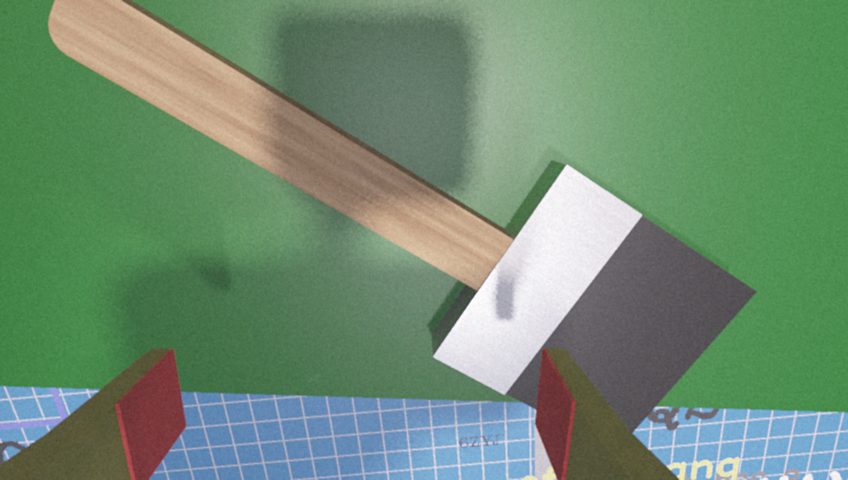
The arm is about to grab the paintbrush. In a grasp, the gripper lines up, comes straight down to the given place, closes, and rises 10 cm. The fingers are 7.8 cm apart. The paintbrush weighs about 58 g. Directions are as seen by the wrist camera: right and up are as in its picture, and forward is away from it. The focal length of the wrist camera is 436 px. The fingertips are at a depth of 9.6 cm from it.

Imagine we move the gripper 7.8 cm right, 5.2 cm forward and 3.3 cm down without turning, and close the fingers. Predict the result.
It slips out as the fingers close.

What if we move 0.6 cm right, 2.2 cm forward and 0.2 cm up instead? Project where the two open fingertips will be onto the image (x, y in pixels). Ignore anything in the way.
[250, 351] and [540, 351]

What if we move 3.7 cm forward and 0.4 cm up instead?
[248, 332] and [506, 332]
